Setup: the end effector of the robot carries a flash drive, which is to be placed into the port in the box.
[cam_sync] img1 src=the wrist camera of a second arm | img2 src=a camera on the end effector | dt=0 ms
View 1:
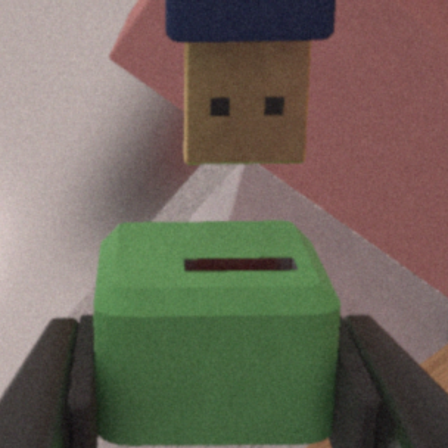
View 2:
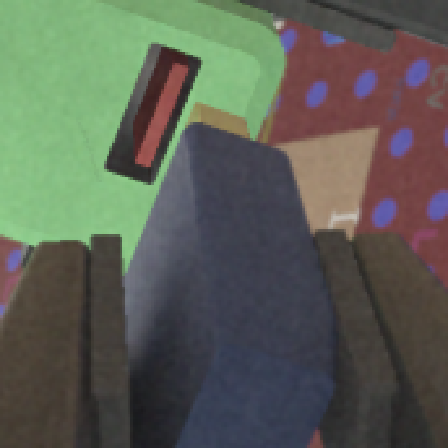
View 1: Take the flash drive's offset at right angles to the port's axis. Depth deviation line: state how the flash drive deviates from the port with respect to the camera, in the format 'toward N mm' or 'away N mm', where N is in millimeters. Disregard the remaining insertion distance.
toward 3 mm
